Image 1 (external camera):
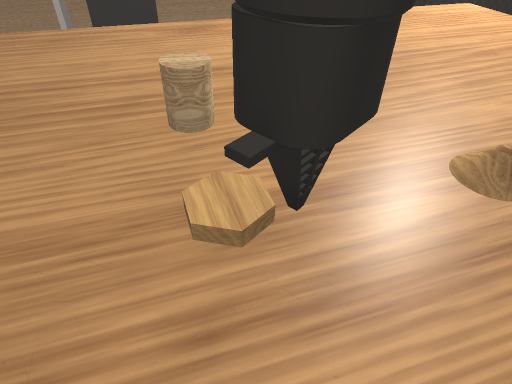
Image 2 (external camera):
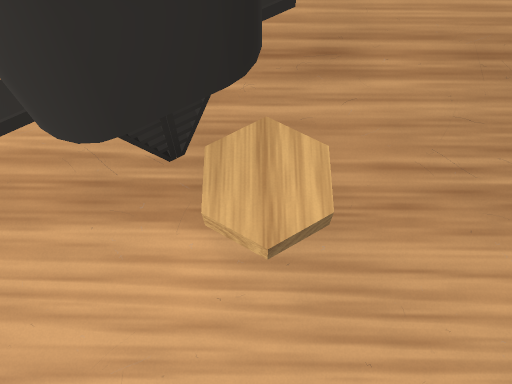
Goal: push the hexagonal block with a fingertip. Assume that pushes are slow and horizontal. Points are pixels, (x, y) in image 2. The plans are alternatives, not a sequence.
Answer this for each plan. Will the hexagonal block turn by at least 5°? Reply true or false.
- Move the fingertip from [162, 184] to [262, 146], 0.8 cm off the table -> true
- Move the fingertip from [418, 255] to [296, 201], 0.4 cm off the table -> false
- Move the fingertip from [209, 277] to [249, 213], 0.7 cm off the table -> false
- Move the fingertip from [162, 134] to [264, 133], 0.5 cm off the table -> true
